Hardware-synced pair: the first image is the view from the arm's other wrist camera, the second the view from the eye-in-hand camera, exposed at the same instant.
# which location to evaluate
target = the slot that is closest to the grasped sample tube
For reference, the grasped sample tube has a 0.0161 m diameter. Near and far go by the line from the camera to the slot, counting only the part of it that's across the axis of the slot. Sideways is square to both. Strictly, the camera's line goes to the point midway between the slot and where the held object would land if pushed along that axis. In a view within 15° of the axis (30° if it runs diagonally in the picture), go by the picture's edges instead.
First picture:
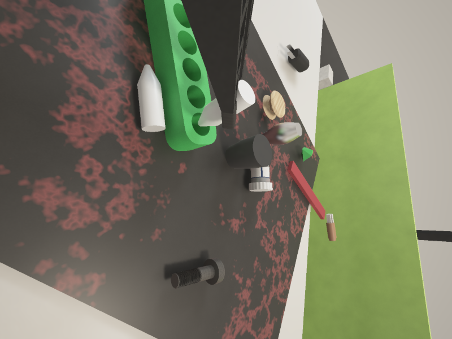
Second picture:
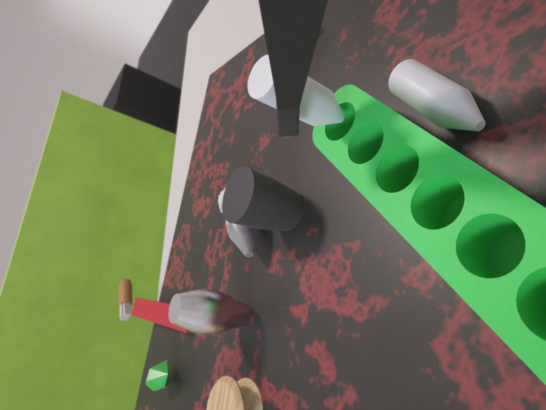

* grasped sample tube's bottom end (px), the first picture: [199, 123]
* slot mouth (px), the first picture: [201, 124]
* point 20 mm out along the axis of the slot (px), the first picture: [219, 116]
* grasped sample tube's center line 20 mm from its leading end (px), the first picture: [217, 111]
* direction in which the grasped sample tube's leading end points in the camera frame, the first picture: [-0.70, 0.28, 0.66]
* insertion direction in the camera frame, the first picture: [-0.73, 0.13, 0.67]
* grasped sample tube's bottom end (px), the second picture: [340, 118]
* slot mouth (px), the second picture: [339, 121]
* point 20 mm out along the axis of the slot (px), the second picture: [306, 103]
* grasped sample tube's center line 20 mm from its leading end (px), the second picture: [310, 102]
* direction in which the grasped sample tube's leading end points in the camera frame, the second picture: [0.73, 0.17, 0.66]
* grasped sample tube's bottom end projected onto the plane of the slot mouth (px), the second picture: [341, 118]
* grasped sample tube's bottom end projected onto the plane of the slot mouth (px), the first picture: [199, 123]
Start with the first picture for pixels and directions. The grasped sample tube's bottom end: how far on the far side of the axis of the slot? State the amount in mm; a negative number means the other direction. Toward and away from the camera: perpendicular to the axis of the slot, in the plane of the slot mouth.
-1.3
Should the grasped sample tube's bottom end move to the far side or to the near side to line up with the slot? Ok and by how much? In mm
1.3 mm to the far side
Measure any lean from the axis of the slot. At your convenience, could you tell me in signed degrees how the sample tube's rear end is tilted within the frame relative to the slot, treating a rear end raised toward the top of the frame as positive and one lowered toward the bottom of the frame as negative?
+8°
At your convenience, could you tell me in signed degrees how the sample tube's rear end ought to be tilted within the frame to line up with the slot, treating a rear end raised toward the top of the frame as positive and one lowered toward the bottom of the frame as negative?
-8°
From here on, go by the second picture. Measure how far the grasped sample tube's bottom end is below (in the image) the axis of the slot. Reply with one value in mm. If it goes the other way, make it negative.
-1.4
